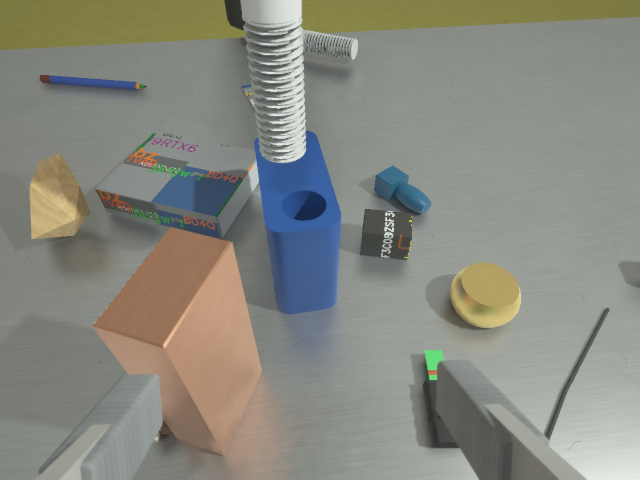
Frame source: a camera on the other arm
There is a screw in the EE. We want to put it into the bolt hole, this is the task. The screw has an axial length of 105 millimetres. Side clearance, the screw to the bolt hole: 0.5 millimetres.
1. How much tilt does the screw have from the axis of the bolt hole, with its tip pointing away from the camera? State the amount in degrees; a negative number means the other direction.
0
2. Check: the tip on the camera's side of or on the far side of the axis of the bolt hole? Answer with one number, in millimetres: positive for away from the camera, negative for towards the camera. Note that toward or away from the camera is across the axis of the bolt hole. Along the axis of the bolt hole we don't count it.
4.0
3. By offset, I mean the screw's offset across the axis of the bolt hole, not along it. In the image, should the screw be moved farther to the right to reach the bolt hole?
Yes
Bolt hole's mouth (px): [304, 205]
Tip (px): [283, 150]
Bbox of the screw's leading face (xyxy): [261, 137, 304, 163]
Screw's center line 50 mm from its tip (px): [273, 24]
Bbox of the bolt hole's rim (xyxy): [281, 190, 326, 220]
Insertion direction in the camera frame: [0.00, 0.67, 0.74]
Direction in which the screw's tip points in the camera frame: [0.00, 0.67, 0.74]
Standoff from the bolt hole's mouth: 28.1 mm
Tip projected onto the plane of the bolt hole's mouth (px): [287, 200]
